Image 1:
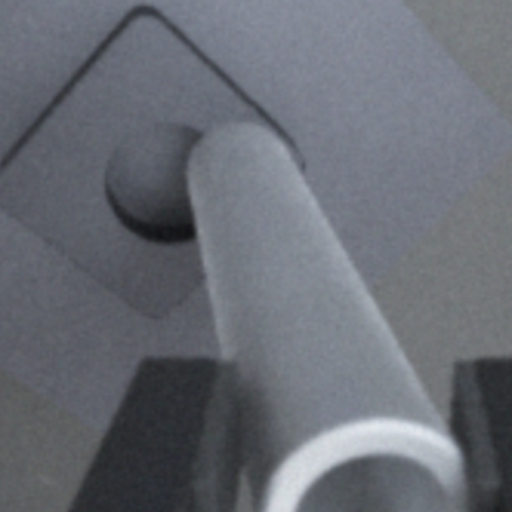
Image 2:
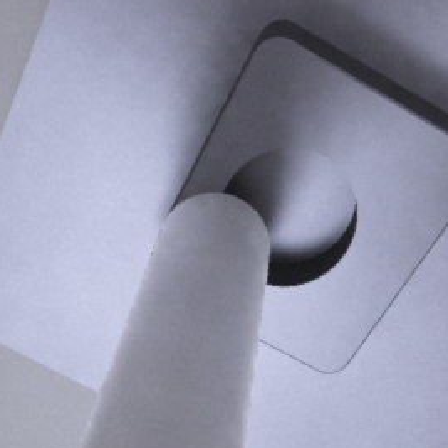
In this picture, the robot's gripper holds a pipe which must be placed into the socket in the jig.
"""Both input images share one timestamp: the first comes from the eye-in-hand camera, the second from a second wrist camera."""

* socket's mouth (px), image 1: (168, 185)
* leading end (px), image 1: (240, 174)
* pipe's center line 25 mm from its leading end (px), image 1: (254, 212)
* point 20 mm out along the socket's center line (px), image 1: (173, 215)
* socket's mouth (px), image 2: (286, 220)
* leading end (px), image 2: (213, 250)
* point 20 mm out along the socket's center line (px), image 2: (282, 261)
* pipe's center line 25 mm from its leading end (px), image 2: (199, 304)
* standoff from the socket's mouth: 0.2 mm
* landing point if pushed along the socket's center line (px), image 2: (213, 250)
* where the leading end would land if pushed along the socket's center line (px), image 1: (239, 174)

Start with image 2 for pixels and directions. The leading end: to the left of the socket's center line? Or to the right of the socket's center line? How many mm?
12.7 mm left

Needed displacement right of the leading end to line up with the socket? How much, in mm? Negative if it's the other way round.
12.7

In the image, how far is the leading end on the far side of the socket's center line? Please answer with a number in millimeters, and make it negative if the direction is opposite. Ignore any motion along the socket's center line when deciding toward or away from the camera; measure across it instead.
7.7

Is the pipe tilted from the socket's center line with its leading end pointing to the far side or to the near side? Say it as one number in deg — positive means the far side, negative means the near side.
0.0
